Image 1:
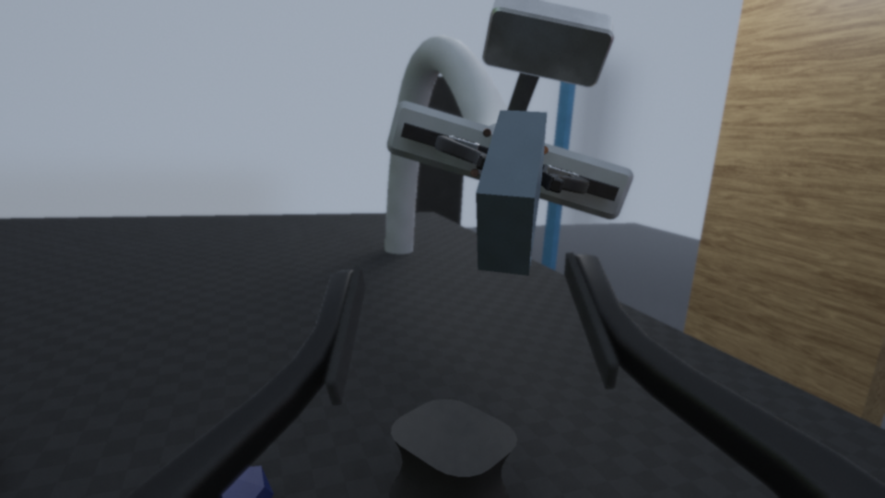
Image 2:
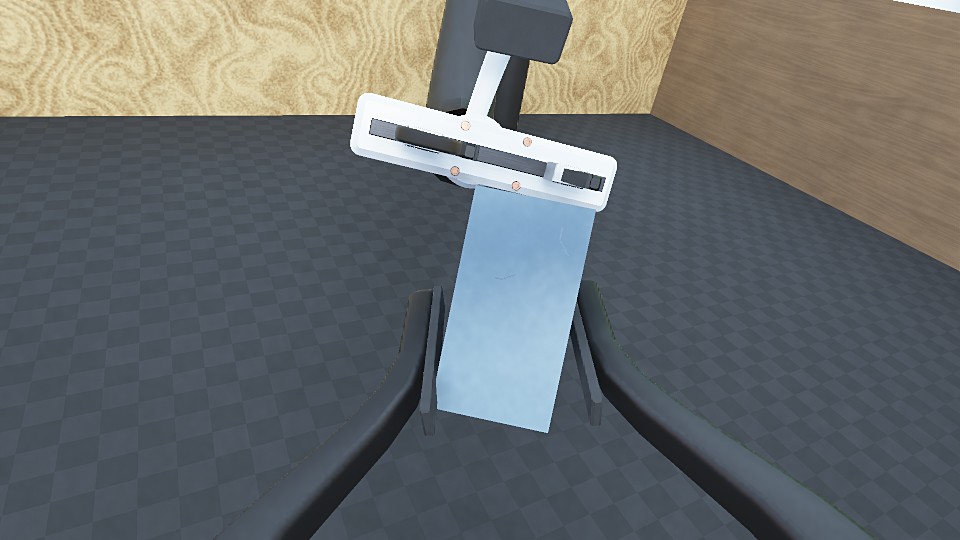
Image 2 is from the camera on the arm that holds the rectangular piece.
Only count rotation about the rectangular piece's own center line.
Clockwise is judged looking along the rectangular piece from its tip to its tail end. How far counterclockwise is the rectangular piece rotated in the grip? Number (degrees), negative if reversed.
16
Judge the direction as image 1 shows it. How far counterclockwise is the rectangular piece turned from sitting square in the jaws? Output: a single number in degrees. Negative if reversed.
16
